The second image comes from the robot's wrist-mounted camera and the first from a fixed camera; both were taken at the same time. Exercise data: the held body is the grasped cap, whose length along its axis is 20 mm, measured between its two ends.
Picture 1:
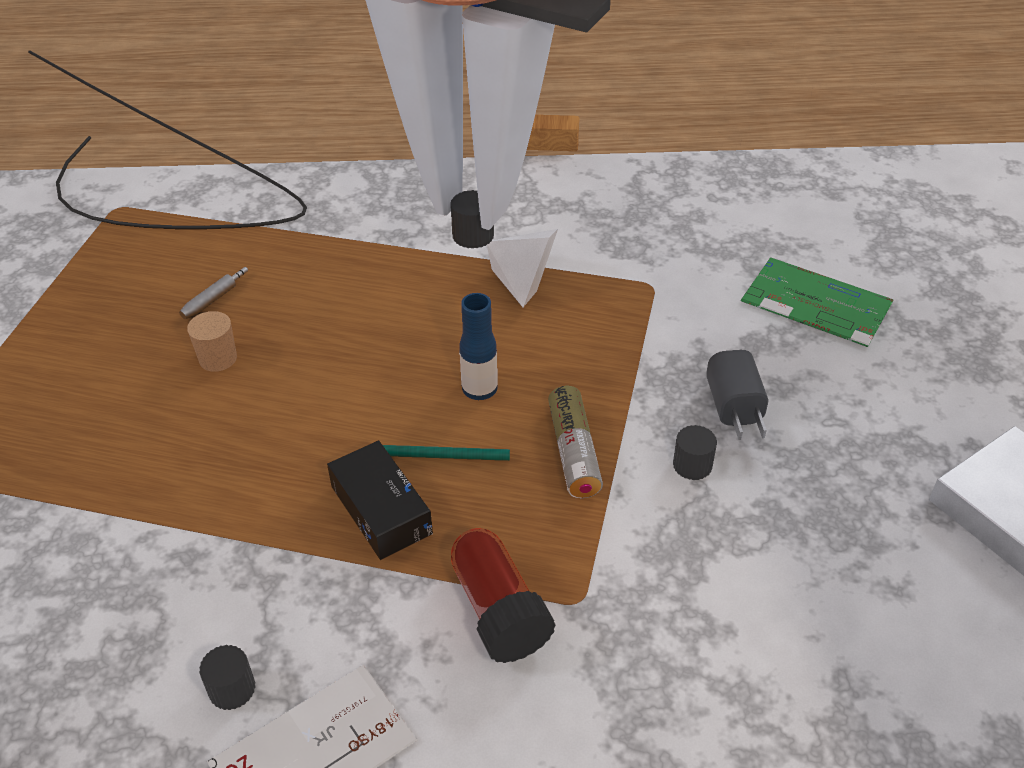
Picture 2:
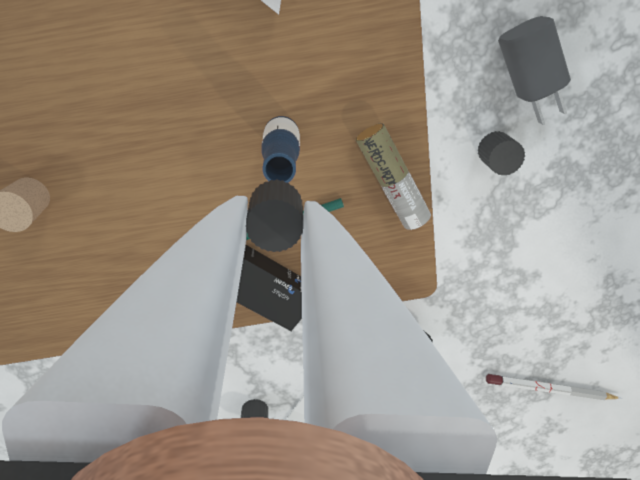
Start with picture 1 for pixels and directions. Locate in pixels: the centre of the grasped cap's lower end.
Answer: (473, 235)
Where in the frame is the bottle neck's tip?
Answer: (476, 302)
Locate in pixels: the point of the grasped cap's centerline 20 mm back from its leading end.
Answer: (471, 202)
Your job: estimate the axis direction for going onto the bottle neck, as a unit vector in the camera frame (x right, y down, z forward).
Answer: [0.01, 0.70, 0.71]
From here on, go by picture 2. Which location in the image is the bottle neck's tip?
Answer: (279, 169)
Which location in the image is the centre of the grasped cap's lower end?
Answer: (276, 204)
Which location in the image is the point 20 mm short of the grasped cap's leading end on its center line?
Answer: (274, 226)
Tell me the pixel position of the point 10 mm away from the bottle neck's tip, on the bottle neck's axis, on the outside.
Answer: (278, 176)
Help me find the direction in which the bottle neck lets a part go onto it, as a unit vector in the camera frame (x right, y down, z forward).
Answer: [-0.05, -0.45, 0.89]
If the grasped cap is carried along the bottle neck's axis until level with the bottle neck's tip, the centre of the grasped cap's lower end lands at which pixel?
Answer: (278, 168)
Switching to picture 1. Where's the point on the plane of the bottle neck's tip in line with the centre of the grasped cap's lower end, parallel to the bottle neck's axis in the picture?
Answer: (476, 301)
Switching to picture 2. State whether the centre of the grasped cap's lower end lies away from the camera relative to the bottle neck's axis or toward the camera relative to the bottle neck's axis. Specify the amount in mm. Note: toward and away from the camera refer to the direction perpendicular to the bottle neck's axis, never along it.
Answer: 0 mm
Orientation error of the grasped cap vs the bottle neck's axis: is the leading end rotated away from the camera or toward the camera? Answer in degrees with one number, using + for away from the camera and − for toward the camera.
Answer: 0.2
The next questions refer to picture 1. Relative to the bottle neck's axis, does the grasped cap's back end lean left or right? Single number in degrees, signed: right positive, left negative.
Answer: 0.1
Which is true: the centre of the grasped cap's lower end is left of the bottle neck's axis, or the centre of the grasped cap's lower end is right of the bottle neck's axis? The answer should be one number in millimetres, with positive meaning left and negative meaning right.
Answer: 0
